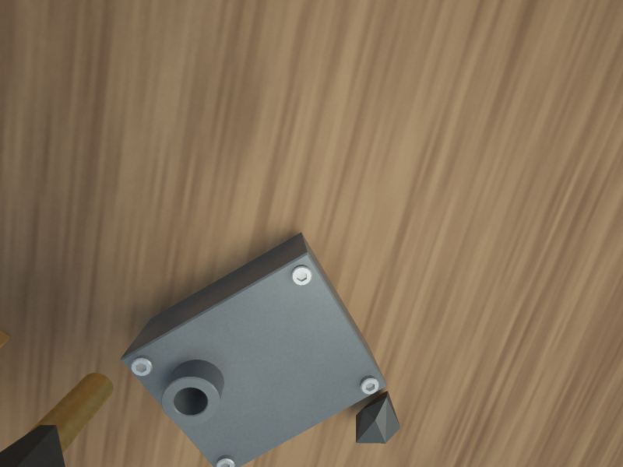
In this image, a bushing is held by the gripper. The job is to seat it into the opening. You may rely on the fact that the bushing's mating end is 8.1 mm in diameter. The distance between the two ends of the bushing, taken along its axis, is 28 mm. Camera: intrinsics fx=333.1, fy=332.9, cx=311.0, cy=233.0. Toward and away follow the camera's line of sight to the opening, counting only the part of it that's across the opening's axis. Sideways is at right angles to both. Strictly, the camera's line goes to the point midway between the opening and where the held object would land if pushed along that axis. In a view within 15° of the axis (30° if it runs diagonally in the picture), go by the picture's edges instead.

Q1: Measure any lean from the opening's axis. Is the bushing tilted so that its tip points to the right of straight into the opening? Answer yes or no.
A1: yes

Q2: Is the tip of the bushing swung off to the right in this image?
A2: Yes.

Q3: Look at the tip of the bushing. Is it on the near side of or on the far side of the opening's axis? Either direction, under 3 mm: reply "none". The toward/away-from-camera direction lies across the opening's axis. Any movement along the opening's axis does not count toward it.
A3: near side

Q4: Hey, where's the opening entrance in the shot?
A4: (190, 402)

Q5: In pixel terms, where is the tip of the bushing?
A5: (97, 386)

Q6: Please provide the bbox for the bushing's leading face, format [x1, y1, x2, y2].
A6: [81, 372, 113, 400]

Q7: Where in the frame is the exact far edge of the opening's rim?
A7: (183, 414)

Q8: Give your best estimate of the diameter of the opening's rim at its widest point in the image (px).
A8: 34 px

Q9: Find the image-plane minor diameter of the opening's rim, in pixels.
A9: 28 px

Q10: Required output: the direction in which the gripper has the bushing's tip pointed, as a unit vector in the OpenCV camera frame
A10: [0.00, -0.23, 0.97]

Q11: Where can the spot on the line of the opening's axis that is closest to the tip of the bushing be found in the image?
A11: (175, 445)

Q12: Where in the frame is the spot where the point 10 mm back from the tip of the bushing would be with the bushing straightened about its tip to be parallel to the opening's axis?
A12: (74, 416)

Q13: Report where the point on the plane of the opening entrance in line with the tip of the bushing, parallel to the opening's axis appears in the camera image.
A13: (125, 349)
